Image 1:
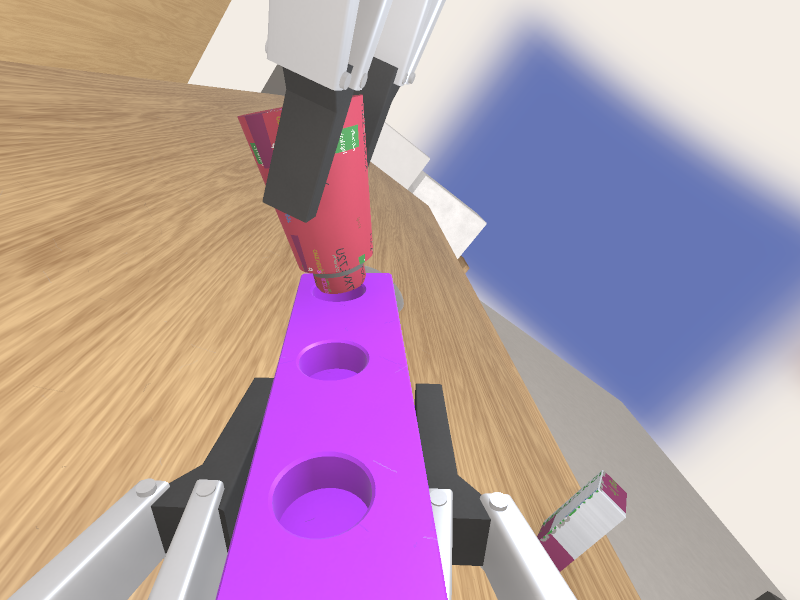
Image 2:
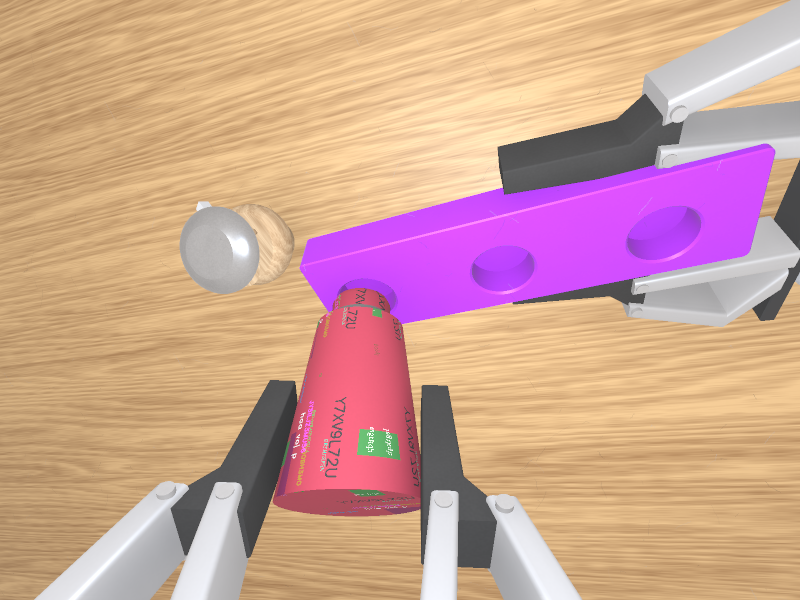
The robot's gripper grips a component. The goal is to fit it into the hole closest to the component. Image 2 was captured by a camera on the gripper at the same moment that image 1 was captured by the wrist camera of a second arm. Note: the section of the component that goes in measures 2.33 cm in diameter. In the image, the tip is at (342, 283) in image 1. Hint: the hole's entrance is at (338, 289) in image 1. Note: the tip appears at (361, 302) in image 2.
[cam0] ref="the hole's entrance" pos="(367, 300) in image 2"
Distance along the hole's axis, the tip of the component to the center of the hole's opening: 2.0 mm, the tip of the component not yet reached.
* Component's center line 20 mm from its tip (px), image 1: (332, 242)
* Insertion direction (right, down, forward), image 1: [-0.03, 0.89, 0.45]
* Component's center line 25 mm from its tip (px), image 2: (358, 357)
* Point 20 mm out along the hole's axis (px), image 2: (362, 338)
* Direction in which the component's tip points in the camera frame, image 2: [0.00, -0.83, 0.55]
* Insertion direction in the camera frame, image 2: [0.04, -0.72, 0.69]
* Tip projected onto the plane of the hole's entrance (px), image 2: (362, 299)
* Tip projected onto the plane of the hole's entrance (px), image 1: (342, 287)

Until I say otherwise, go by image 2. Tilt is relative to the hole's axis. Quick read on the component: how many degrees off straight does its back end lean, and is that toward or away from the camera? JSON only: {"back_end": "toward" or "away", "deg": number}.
{"back_end": "away", "deg": 10}

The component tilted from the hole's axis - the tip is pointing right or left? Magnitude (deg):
4 degrees left
